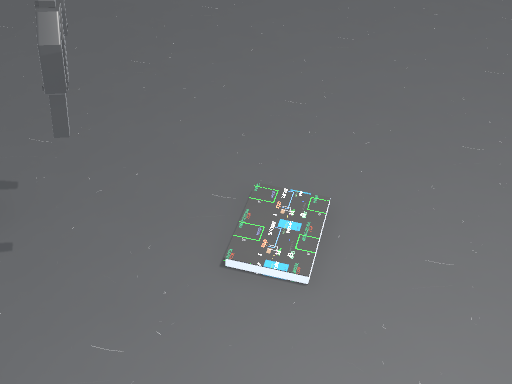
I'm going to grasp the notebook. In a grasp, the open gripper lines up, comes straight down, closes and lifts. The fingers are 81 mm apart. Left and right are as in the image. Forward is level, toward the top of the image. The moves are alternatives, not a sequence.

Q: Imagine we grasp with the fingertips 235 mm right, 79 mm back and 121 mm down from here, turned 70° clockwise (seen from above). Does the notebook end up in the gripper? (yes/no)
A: no

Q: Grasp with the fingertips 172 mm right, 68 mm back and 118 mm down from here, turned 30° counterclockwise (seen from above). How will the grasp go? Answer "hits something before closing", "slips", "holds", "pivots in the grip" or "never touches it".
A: slips

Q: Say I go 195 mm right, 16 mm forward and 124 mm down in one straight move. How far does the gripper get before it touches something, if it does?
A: About 215 mm

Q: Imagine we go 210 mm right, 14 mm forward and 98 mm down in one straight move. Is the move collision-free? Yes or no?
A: Yes
